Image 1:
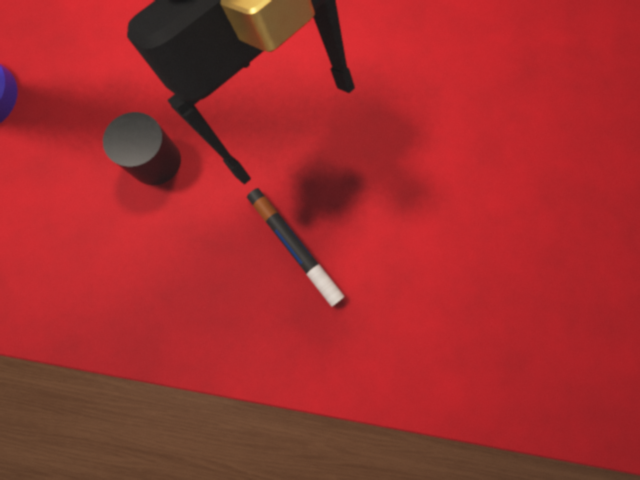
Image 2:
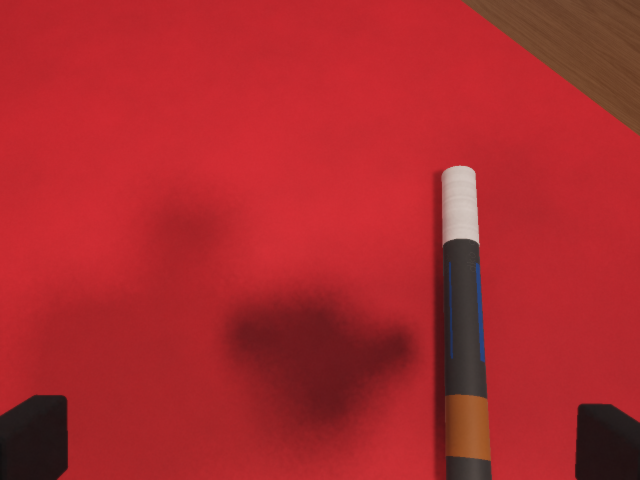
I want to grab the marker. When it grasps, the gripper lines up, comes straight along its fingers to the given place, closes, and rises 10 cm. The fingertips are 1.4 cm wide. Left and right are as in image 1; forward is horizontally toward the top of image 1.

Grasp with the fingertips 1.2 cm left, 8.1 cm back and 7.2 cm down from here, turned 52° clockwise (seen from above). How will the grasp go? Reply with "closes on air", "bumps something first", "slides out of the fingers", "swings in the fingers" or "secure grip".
slides out of the fingers
